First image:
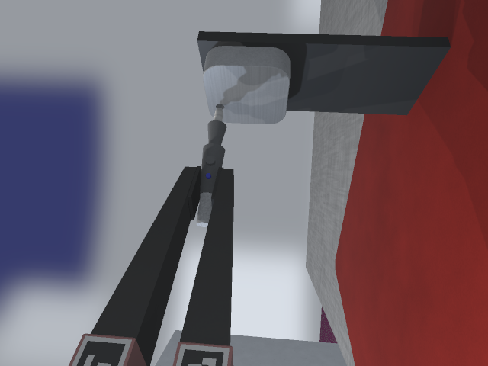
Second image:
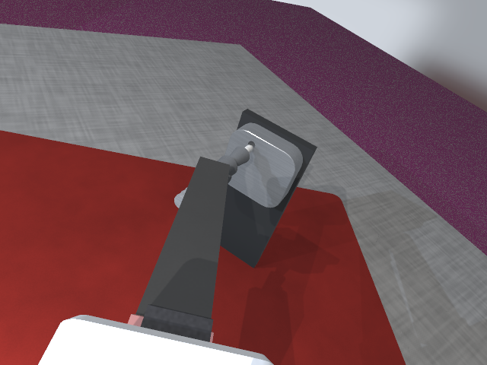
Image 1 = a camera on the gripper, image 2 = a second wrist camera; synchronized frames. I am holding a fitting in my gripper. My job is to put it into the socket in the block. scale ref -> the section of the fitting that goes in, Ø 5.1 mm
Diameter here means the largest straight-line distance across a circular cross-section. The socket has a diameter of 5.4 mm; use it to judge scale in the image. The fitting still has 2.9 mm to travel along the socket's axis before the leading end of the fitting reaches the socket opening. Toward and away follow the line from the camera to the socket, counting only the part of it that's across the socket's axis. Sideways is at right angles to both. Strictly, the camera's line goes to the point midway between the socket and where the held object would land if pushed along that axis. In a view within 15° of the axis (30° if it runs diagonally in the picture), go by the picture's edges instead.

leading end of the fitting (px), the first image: (219, 109)
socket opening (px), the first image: (220, 106)
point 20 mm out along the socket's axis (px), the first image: (216, 133)
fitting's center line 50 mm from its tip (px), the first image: (209, 180)
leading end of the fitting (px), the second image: (251, 147)
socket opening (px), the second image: (251, 144)
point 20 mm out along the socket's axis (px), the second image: (236, 156)
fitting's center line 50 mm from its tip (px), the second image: (209, 180)
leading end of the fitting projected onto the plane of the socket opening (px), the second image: (253, 145)
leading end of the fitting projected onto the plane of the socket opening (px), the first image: (220, 105)
